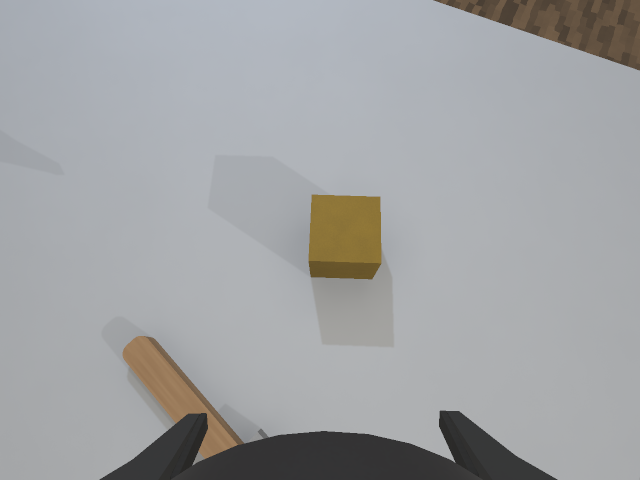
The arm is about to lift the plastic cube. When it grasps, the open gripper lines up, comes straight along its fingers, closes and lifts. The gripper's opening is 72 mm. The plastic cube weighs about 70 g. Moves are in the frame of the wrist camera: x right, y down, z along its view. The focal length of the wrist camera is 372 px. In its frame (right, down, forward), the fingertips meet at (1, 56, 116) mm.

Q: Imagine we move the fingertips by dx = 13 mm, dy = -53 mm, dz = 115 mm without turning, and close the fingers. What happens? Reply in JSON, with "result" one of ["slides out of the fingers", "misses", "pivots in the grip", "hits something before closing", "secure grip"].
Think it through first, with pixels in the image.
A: Open fingertips: (284, 244) and (400, 243)
Their height above the table: 33 mm
Way in: clear.
The fingers overlap it by 13 mm from their tips.
Width at the pads: 42 mm
Once gripped, the pads press on it head-on.
Weight: about 70 g
Center of mass: (343, 239)
The pads can hold that.
Answer: {"result": "secure grip"}
